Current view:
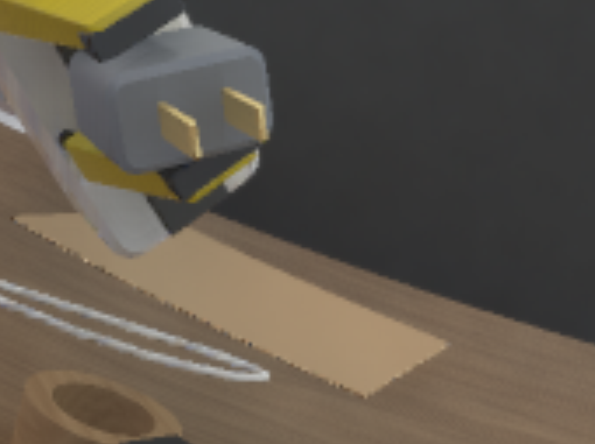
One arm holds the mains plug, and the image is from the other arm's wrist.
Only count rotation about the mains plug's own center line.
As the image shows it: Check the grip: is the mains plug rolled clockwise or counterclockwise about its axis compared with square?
clockwise
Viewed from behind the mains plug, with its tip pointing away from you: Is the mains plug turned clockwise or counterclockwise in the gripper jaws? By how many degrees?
21° counterclockwise
